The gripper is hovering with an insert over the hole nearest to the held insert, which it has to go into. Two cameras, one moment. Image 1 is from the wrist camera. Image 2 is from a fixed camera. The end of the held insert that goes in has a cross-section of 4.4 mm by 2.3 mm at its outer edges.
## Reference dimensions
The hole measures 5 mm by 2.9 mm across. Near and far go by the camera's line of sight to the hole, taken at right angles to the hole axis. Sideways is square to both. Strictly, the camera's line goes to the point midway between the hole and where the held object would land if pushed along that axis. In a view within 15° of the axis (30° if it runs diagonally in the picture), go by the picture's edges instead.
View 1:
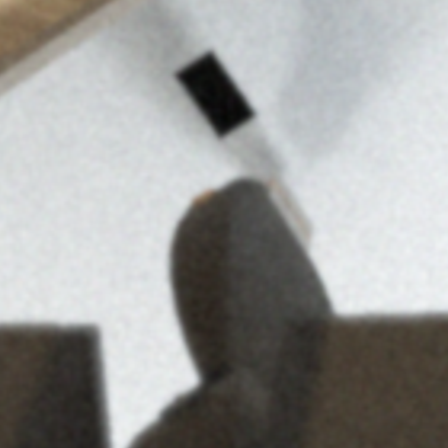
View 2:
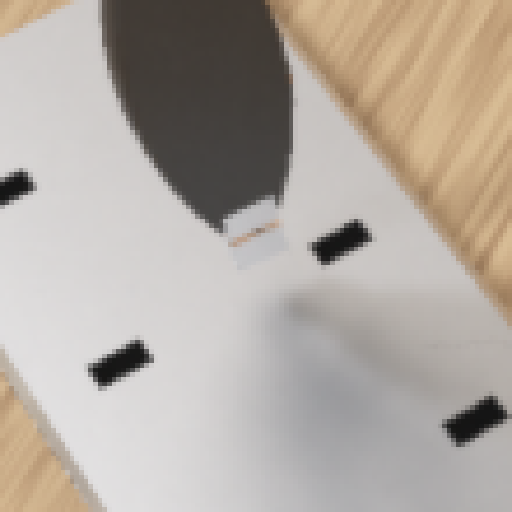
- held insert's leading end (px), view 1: (279, 204)
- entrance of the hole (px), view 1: (215, 94)
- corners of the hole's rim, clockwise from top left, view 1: (172, 74), (212, 48), (258, 115), (219, 140)
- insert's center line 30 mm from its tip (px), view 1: (251, 363)
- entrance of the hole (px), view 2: (340, 242)
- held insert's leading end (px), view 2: (258, 252)
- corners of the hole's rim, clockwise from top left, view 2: (306, 245), (358, 217), (375, 239), (323, 267)
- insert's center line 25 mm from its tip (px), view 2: (191, 40)
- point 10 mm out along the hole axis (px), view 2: (316, 168)
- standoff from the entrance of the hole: 4.3 mm
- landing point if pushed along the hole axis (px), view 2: (270, 282)
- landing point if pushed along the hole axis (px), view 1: (280, 183)

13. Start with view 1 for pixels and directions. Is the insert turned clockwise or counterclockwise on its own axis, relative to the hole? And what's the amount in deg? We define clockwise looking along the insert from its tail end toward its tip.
clockwise, 1.9°

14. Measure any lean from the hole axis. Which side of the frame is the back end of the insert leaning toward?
Left

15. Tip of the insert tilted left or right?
Right

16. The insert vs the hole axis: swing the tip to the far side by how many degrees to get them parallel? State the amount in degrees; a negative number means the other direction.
-1.3

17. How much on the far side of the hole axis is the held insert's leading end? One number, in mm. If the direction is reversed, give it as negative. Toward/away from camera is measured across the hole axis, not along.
5.3

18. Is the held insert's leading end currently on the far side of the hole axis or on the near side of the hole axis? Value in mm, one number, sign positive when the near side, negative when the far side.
-5.3

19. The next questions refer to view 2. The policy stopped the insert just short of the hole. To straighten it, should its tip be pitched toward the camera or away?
Its tip should be pitched away from the camera.

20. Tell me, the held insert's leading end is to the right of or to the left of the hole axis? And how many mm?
left, 6.7 mm

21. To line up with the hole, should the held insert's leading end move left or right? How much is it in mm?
right, 6.7 mm
